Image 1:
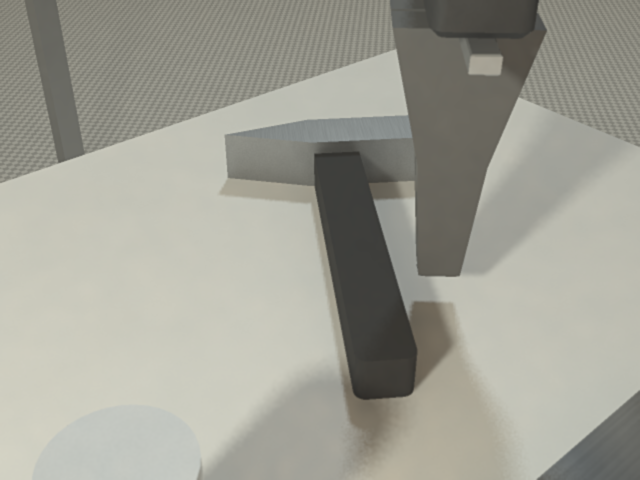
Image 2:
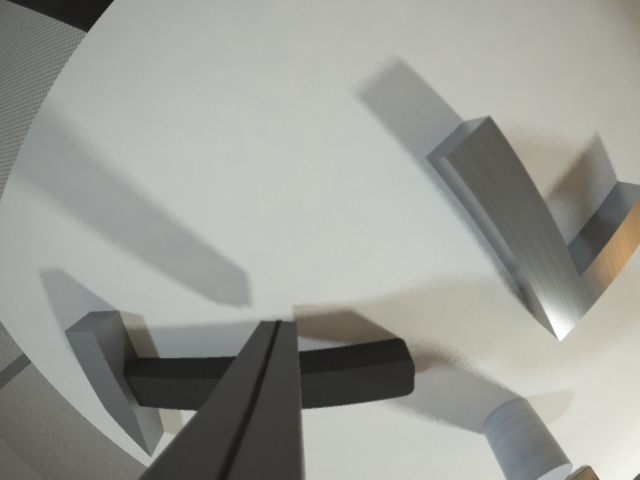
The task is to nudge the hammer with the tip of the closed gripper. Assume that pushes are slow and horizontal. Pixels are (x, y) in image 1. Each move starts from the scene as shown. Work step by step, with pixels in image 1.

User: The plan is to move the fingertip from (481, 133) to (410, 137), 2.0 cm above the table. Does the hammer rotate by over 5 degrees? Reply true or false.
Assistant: Center of mass: (341, 159)
Looking along the push, its line passes 0.3 cm right of the center of mass.
That leaves almost no lever to turn it.
Answer: false

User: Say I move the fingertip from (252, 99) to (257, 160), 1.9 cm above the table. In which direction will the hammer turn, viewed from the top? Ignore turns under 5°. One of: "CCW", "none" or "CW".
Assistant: Center of mass: (341, 159)
Looking along the push, its line passes 4.2 cm right of the center of mass.
Pushing on the right turns it counterclockwise.
Answer: CCW

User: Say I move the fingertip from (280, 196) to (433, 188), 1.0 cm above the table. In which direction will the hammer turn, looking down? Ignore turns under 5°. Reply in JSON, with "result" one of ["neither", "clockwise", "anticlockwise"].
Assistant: Center of mass: (341, 159)
Looking along the push, its line passes 2.8 cm right of the center of mass.
Pushing on the right turns it counterclockwise.
Answer: {"result": "anticlockwise"}

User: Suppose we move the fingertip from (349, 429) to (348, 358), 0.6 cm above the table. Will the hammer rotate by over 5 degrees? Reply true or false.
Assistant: Center of mass: (341, 159)
Looking along the push, its line passes 0.1 cm right of the center of mass.
That leaves almost no lever to turn it.
Answer: false
